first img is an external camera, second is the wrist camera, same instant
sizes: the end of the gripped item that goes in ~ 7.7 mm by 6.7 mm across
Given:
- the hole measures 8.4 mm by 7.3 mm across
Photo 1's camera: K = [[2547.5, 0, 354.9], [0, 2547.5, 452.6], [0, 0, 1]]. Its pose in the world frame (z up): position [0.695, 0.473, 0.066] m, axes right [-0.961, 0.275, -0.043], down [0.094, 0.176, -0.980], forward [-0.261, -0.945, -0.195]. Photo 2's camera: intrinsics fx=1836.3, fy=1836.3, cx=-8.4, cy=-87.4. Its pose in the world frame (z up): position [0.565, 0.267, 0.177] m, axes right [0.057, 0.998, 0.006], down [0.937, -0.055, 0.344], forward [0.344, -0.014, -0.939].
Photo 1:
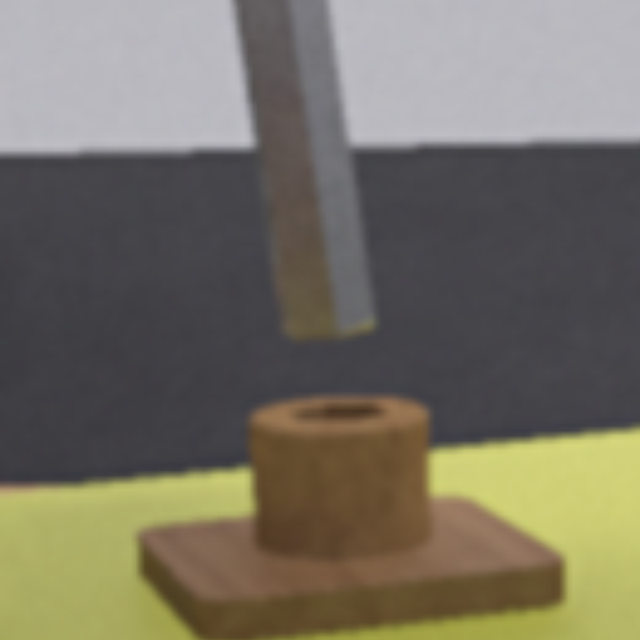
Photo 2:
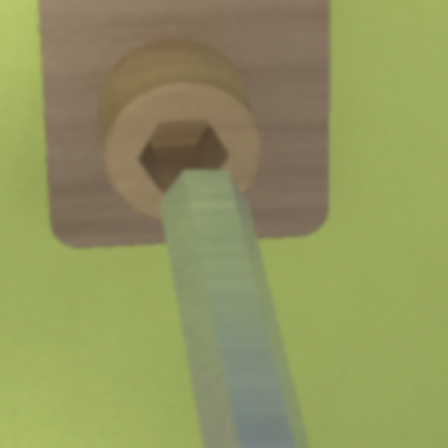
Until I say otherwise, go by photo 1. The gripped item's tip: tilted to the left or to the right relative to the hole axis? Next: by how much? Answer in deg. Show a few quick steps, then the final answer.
Tip at [328, 331]
20 mm back along its center line: [291, 76]
If it were straight, that would be at [317, 73]
The difference has a component of 25.9 px to the left
At about 13.07 px/mm, that's 25.9 / 13.07 = 2.0 mm
Its tail end leans asin(2.0 / 20) = 6° that way, so its tip points to the right
Answer: Right, 6 degrees
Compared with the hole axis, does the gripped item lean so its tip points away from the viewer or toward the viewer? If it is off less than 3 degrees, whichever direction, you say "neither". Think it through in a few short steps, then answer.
If it were straight, the gripped item would be seen about 81° from end-on
It's seen about 79° from end-on
Its tail end leans 81 - 79 = 2° toward the viewer, so its tip points away from the viewer
Answer: neither
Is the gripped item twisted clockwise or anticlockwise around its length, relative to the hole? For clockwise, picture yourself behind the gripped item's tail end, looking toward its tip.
Clockwise
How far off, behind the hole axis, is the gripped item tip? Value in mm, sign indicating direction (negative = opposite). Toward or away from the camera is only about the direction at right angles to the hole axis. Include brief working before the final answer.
Photo 1: tip at [328, 331], hole at [338, 412]
Photo 2: tip at [203, 199], hole at [183, 156]
Let g be the gap along the axis, d the offset away from photo 1's camera, and s the offset to the right in photo 1
s ≈ -0.4 mm
In photo 1 it looks 6.4 mm out along the axis: 0.98 g + 0.18 d = 6.4
In photo 2 it looks 0.8 mm across the axis (right is positive): -0.91 d + 0.42 s = 0.8
Solving: g = 6.7 mm, d = -1.1 mm
Answer: -1.1
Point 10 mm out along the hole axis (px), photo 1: [332, 287]
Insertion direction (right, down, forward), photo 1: [0.04, 0.98, 0.20]
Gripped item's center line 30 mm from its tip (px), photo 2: [254, 440]
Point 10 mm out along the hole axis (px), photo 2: [195, 211]
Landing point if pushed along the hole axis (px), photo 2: [194, 163]
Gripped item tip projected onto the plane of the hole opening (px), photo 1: [332, 415]
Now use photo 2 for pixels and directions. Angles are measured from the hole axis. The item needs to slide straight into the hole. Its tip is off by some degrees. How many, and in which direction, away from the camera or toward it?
6 degrees, toward the camera.
